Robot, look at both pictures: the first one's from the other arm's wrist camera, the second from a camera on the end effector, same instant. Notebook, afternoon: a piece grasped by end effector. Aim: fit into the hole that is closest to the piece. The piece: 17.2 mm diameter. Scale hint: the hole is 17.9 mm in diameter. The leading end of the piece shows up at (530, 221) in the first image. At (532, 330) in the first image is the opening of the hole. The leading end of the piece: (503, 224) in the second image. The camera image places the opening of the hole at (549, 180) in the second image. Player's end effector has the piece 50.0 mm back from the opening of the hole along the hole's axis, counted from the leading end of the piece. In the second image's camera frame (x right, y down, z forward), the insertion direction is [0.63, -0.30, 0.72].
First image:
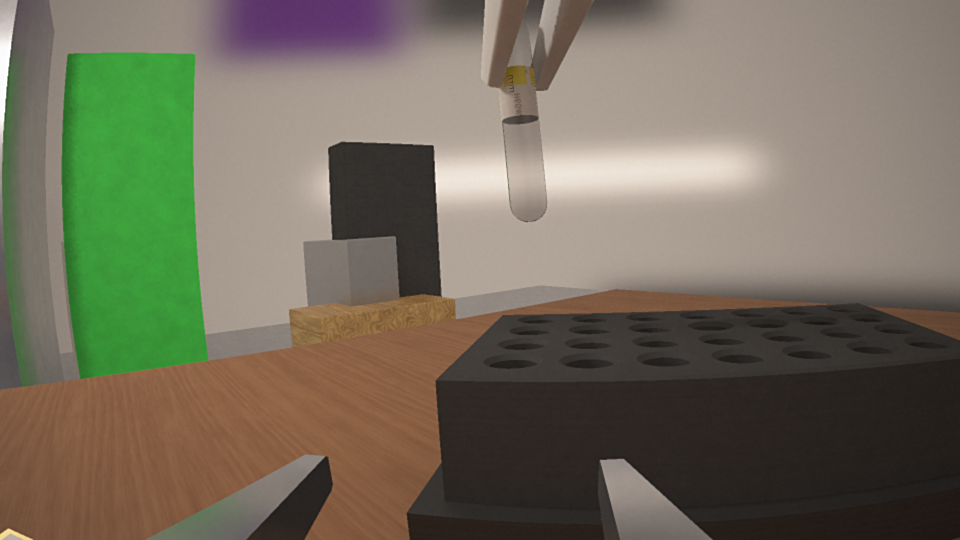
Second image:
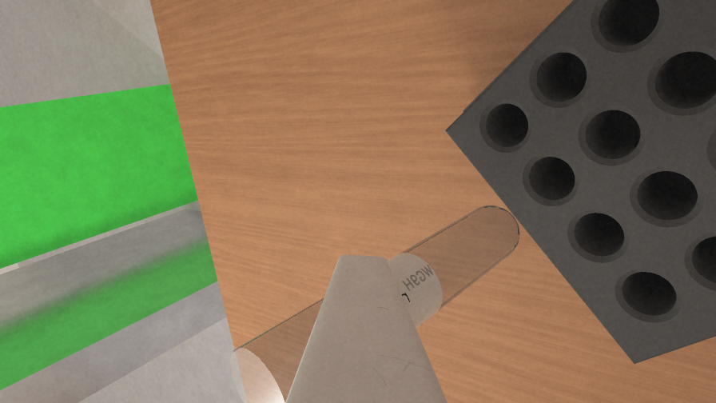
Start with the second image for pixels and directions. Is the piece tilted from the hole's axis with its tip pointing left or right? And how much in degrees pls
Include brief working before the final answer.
Tip at (503, 224)
50 mm back along its center line: (407, 289)
If it were straight, that would be at (418, 294)
The difference has a component of 12.9 px left
At about 3.75 px/mm, that's 12.9 / 3.75 = 3.4 mm
Its tail end leans asin(3.4 / 50) = 4° that way, so its tip points right
Answer: 4 degrees right
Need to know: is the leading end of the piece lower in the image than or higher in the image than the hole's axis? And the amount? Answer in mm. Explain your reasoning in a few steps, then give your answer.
Tip at (503, 224), hole at (549, 180)
Gap along the axis ≈ 50.0 mm
Pushed straight in, it lands at (555, 181)
Its miss has a component of 0.3 px down in the image
Scale that way ≈ 2.42 px/mm
Offset = 0.3 / 2.42 = 0.1 mm
Answer: 0.1 mm lower
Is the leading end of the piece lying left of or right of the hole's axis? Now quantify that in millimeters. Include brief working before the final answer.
Tip at (503, 224), hole at (549, 180)
Gap along the axis ≈ 50.0 mm
Pushed straight in, it lands at (555, 181)
Its miss has a component of 6.0 px right
Scale that way ≈ 2.64 px/mm
Offset = 6.0 / 2.64 = 2.3 mm
Answer: 2.3 mm right
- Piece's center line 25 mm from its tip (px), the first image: (525, 167)
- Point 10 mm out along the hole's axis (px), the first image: (531, 309)
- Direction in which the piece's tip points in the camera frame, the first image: [0.09, 1.00, 0.02]
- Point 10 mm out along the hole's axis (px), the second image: (540, 187)
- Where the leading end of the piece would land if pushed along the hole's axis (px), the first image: (534, 331)
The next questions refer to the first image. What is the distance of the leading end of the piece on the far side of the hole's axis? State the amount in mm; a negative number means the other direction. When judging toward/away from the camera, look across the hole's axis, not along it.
-2.0
